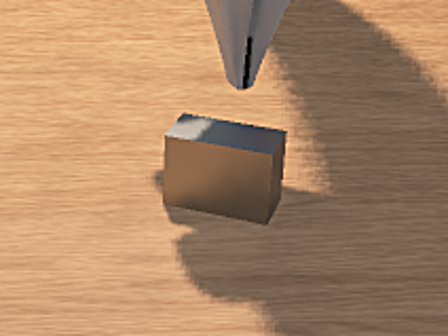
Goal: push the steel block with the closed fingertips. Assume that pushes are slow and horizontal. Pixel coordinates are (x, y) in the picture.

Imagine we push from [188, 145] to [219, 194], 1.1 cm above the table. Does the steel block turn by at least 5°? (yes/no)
yes
